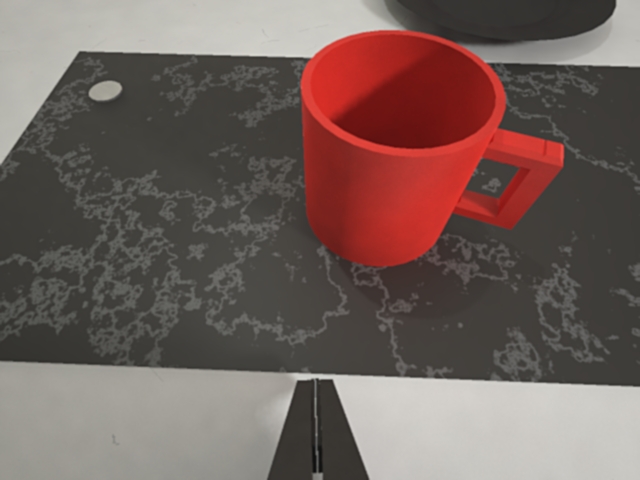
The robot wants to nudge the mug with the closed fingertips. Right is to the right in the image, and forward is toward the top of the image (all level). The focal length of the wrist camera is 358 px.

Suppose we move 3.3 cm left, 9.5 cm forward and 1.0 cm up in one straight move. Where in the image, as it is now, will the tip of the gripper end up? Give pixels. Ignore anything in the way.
(251, 184)

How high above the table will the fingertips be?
2.2 cm

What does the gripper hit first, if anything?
Nothing

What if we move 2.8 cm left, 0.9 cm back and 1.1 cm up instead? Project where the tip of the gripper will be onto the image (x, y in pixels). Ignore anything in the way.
(233, 413)

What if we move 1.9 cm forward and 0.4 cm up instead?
(315, 337)
